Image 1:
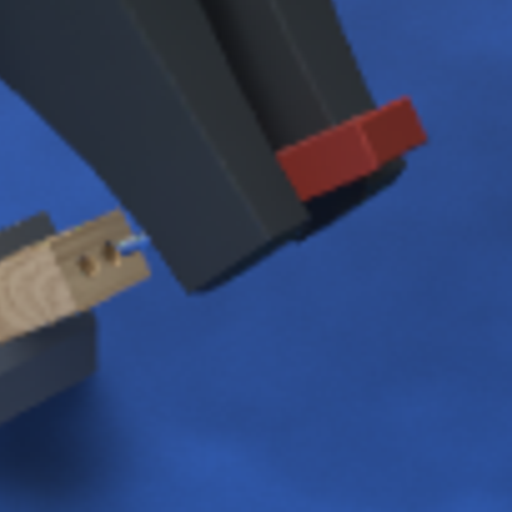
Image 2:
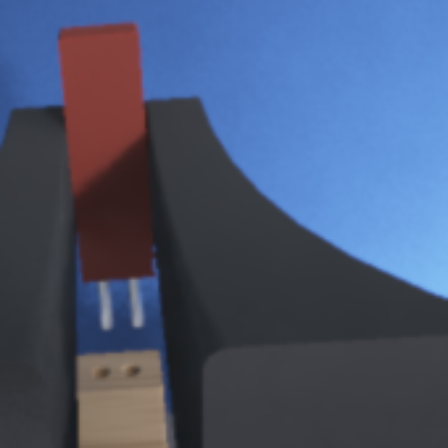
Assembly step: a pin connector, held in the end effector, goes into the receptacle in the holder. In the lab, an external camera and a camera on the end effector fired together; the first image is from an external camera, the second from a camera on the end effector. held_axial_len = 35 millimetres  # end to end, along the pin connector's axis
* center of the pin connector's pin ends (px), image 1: [135, 242]
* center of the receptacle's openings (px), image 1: [100, 259]
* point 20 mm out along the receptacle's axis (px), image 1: [242, 199]
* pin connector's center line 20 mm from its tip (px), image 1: [280, 180]
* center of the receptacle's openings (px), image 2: [115, 371]
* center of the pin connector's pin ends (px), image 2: [122, 324]
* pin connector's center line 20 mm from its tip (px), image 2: [109, 165]
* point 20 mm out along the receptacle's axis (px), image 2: [102, 219]
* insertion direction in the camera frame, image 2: [0.08, 0.93, 0.37]
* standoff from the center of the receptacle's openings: 6.5 mm
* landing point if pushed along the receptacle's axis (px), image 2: [126, 371]
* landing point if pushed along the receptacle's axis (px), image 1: [90, 261]
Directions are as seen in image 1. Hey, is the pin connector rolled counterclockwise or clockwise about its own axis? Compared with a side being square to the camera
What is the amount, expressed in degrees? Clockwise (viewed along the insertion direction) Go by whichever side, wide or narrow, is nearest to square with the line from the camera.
Unclear from this view: somewhere between 16° clockwise and 16° counterclockwise. I'd look again from closer, or from another side.
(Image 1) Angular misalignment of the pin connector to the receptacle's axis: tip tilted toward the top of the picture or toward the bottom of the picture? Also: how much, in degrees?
0°
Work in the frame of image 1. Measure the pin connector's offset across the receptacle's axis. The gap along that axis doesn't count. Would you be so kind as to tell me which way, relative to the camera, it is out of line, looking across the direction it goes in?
Toward the camera
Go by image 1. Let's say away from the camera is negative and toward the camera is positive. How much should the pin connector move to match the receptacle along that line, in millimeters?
-1.3 mm
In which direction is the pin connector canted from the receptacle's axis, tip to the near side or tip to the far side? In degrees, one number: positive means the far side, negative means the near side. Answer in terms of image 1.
0
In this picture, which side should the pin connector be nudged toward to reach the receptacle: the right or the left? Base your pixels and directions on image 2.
It should be nudged toward the left.
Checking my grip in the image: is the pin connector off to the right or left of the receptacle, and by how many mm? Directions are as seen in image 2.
Right, 1.3 mm
